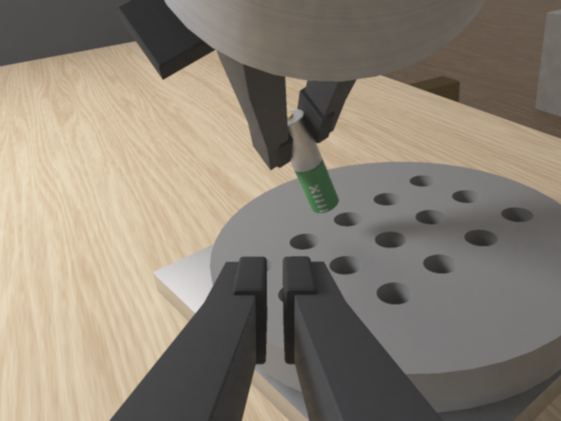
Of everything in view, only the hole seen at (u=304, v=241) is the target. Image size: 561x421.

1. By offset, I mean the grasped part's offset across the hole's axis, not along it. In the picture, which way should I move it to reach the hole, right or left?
left
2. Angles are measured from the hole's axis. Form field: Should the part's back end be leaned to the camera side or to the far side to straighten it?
The back end should be leaned 7° to the far side.
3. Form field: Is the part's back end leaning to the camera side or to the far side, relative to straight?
The back end leans 7° to the camera side.
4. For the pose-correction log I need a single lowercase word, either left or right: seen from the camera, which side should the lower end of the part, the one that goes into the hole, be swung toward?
left
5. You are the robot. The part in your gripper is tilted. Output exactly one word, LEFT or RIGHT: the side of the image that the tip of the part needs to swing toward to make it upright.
LEFT
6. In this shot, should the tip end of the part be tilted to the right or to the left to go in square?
It should be tilted to the left.
